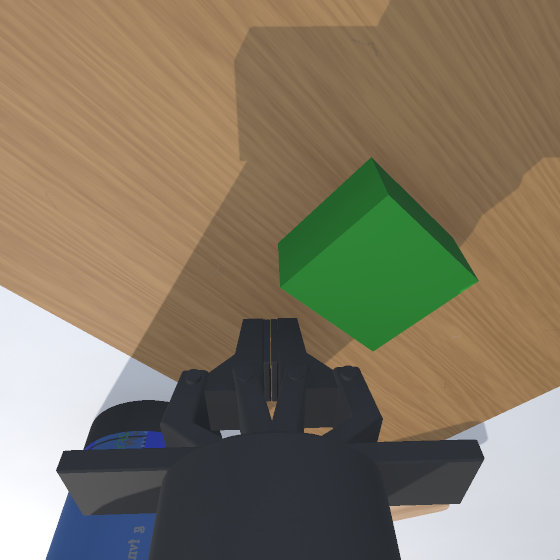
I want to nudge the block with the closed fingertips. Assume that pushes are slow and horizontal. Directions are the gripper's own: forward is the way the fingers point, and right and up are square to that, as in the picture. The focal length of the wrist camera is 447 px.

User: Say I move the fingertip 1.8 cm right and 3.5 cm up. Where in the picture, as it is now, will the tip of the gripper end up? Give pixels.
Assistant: (328, 255)

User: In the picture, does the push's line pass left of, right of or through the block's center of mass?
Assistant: Left of it

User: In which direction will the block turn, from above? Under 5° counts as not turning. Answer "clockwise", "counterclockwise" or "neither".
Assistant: clockwise

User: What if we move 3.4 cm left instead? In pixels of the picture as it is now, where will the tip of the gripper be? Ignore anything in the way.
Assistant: (173, 340)

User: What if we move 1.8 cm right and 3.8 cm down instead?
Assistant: (315, 403)
